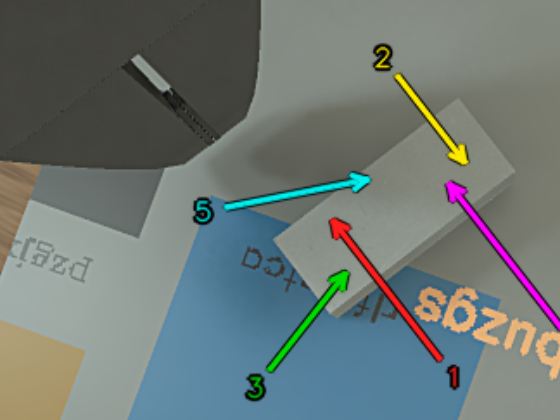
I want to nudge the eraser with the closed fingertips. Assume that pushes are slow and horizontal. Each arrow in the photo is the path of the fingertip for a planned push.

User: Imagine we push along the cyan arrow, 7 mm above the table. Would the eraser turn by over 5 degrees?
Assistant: No.
